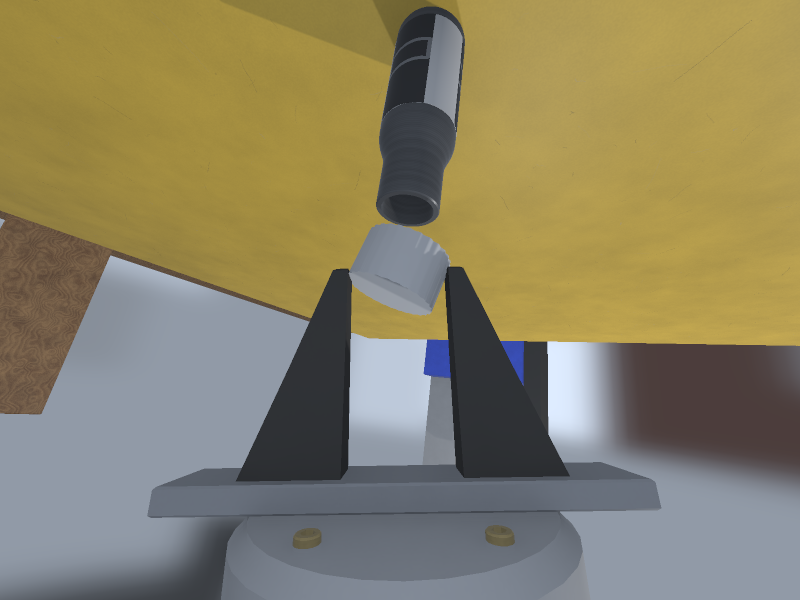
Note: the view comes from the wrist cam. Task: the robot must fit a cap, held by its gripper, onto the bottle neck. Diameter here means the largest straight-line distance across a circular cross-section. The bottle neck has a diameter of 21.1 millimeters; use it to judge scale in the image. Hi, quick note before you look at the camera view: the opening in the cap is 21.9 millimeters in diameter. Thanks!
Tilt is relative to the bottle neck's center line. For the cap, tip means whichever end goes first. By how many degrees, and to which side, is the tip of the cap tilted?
15° to the right

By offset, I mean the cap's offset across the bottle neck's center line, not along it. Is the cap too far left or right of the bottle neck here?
right

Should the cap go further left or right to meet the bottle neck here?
left

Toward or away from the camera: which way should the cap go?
Away from the camera

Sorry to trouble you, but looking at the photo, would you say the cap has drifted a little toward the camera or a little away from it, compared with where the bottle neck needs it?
toward

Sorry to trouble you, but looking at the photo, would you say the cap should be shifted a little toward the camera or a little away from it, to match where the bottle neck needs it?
away
